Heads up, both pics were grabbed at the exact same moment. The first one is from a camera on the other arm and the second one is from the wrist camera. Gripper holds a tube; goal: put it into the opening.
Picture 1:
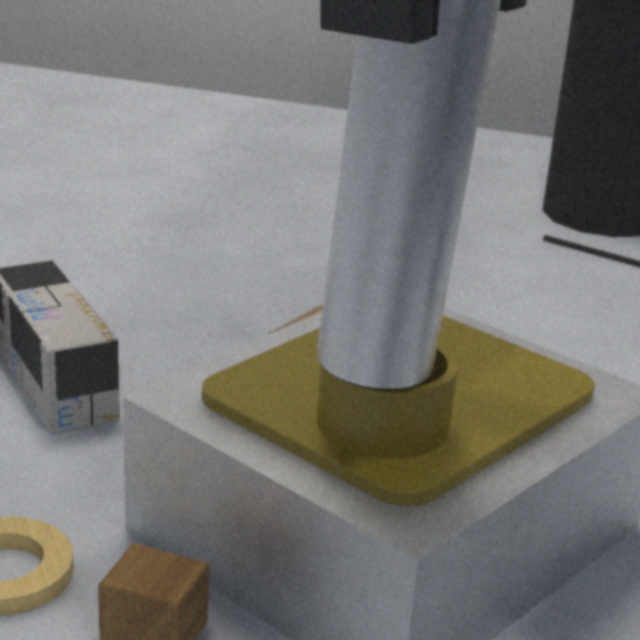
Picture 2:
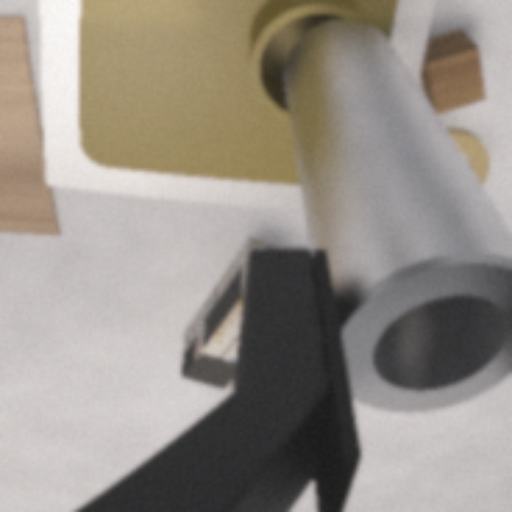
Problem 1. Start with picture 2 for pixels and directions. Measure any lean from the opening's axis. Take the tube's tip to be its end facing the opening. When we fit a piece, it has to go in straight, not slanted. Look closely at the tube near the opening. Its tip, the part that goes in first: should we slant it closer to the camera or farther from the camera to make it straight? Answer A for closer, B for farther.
A
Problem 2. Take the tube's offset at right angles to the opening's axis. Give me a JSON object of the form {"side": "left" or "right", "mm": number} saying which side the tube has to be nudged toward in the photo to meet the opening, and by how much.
{"side": "left", "mm": 5}
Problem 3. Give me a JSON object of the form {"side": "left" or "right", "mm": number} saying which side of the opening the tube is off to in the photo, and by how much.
{"side": "right", "mm": 5}
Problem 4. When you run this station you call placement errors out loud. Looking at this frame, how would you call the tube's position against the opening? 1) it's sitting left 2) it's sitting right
2
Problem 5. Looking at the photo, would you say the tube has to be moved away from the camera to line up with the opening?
No
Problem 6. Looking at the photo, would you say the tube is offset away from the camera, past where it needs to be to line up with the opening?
Yes
